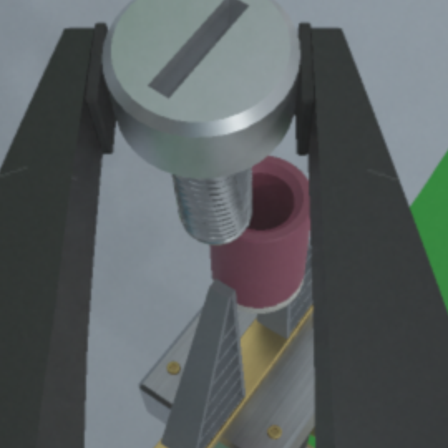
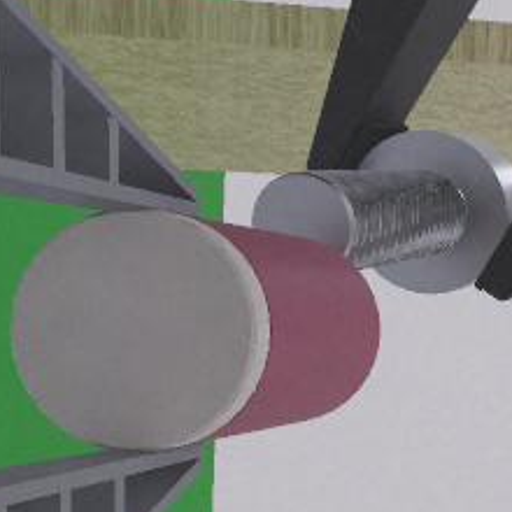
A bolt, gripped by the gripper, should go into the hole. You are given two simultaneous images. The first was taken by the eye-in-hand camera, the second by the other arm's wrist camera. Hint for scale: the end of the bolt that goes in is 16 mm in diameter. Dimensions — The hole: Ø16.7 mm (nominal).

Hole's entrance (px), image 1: (260, 196)
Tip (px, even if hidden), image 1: (215, 213)
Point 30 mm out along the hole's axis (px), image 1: (262, 115)
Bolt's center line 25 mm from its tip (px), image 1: (210, 160)
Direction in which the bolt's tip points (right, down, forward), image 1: [0.00, 0.60, 0.80]
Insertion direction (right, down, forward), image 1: [-0.01, 0.72, 0.70]
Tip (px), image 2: (301, 225)
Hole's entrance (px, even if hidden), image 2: (287, 329)
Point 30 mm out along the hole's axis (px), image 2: (365, 329)
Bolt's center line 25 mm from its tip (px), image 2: (374, 218)
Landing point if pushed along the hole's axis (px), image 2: (271, 219)
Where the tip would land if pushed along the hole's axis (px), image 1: (216, 236)
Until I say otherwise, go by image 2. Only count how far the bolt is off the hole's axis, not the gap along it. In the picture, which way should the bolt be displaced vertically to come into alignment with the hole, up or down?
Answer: Down
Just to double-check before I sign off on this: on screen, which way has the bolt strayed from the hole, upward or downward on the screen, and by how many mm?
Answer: Upward, 15 mm
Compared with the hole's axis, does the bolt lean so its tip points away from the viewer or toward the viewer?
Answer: Away
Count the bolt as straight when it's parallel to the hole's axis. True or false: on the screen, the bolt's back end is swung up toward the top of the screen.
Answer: True
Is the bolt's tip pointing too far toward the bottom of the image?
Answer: Yes
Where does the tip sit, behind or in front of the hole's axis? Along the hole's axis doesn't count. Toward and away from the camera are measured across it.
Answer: Behind
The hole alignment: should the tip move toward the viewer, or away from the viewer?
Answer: Toward
